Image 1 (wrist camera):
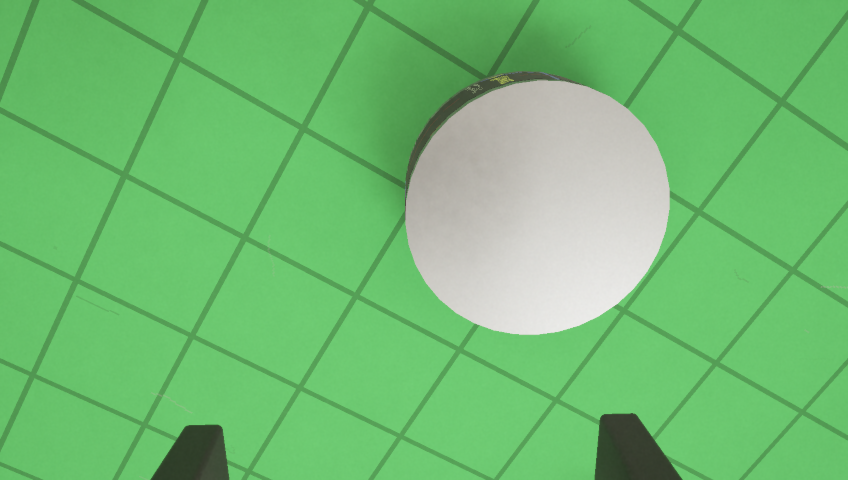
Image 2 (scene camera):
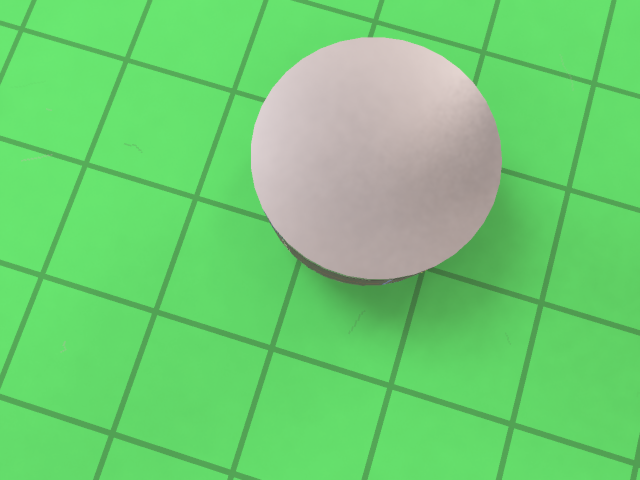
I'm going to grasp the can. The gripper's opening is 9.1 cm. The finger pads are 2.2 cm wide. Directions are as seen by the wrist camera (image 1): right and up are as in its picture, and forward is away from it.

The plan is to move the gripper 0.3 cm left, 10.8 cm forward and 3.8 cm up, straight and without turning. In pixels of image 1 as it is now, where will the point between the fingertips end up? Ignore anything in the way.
[409, 278]

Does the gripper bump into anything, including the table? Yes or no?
Yes

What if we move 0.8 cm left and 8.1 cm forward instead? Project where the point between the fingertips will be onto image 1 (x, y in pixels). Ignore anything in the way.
[395, 383]

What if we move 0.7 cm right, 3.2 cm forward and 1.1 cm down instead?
[437, 458]
